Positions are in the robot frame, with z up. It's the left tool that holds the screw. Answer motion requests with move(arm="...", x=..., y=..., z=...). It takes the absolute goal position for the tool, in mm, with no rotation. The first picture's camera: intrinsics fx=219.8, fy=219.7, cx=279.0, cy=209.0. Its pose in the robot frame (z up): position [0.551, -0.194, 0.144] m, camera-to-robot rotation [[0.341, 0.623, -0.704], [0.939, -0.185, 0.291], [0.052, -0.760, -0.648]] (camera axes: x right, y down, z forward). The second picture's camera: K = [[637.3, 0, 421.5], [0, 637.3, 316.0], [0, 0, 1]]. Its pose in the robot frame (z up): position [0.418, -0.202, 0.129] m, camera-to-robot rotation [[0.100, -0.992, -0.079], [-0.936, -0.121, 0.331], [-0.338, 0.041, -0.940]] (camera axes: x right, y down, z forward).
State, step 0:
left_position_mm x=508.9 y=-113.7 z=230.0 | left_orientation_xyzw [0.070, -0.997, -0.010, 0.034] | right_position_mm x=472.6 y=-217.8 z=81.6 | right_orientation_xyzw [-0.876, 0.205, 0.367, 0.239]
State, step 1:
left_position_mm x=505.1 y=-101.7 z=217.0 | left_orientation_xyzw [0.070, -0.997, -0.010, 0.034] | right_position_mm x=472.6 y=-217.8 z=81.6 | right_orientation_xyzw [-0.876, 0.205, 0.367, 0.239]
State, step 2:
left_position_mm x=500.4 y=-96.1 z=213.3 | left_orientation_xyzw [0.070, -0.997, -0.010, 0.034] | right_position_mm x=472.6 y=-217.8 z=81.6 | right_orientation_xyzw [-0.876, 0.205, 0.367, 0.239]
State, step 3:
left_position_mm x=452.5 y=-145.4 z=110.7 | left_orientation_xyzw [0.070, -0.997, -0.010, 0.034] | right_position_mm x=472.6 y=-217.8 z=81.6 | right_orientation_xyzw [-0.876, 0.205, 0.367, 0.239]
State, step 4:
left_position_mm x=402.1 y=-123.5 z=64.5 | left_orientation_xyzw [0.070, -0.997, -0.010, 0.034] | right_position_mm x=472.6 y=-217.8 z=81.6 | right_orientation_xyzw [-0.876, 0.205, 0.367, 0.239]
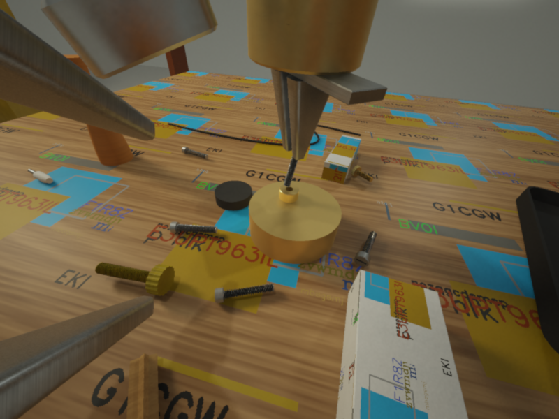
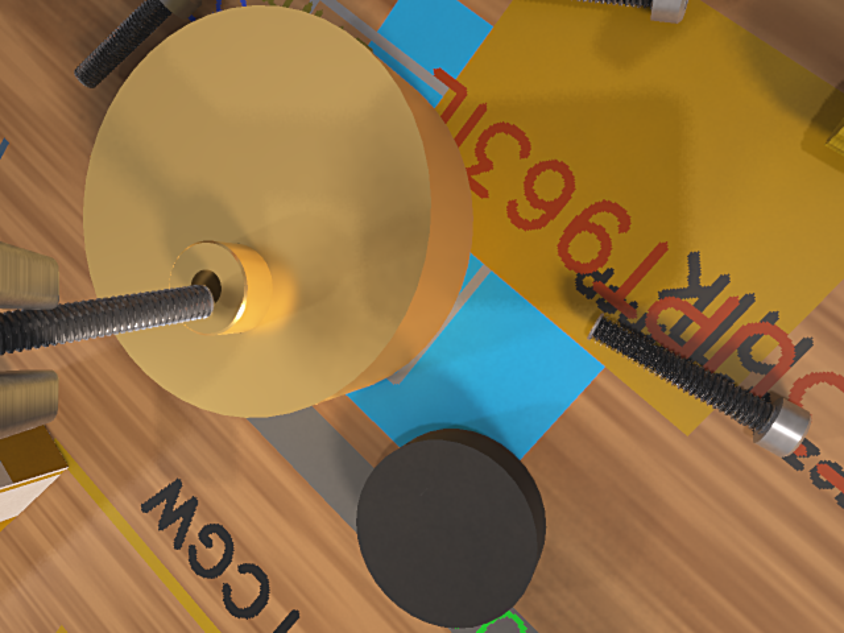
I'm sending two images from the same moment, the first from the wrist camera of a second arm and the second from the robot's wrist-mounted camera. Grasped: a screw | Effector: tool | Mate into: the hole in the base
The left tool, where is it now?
x=402.1 y=-123.5 z=64.5

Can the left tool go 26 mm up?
move(arm="left", x=402.1, y=-123.5, z=90.5)
